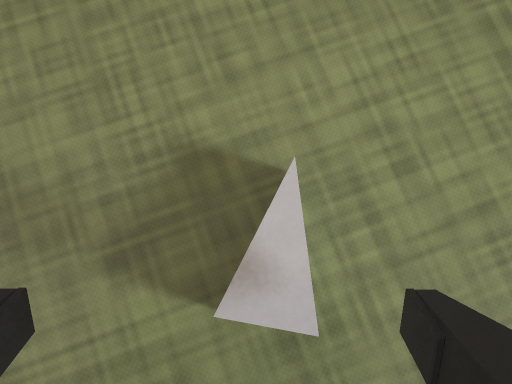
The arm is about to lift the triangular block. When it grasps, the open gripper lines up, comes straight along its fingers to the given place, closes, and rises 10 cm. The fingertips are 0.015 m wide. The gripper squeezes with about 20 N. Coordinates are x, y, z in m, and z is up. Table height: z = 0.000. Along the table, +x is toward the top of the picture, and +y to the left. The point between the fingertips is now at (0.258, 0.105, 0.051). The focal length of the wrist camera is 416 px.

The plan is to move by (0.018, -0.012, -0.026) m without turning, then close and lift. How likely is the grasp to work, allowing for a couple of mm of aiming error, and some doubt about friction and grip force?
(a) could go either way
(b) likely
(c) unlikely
a

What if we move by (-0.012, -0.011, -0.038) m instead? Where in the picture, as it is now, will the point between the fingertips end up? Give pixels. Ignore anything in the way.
(254, 334)

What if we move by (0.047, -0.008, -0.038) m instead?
(247, 182)

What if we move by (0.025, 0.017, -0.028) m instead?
(179, 234)
